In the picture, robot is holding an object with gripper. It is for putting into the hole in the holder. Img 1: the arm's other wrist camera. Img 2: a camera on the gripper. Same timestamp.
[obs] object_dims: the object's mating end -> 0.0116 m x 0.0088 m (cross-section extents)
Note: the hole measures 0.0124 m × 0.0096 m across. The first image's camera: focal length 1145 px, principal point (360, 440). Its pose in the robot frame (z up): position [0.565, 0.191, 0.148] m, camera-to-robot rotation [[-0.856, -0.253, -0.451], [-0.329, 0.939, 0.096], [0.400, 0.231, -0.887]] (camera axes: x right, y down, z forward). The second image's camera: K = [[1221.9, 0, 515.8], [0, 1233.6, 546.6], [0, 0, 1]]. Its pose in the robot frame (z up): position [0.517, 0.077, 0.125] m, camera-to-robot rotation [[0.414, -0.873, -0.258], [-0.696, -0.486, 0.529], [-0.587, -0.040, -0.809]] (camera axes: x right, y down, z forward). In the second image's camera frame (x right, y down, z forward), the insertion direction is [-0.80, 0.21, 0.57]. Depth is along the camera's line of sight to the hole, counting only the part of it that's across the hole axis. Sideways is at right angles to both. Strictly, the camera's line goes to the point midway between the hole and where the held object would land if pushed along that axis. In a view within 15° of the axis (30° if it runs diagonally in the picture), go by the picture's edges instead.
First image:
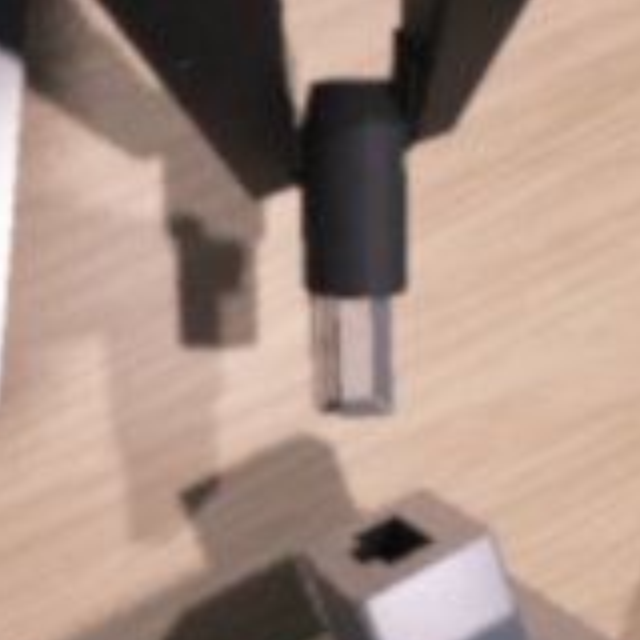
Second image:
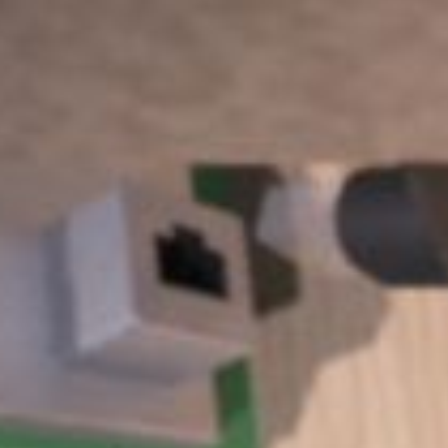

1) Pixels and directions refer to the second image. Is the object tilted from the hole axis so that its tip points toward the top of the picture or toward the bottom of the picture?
up
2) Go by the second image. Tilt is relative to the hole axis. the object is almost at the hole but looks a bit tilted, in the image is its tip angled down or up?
its tip is angled up.
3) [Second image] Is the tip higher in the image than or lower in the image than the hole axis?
lower
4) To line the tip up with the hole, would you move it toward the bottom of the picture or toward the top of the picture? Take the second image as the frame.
up
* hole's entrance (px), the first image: (392, 539)
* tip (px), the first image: (358, 407)
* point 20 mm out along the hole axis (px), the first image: (344, 407)
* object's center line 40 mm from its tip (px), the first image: (349, 84)
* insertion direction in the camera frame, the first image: [0.32, 0.87, 0.37]
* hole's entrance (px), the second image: (192, 267)
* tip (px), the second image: (291, 232)
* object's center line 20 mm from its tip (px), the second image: (408, 228)
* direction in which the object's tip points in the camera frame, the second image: [-0.81, -0.12, 0.57]
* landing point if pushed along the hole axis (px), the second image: (196, 281)
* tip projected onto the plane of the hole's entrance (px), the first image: (402, 531)
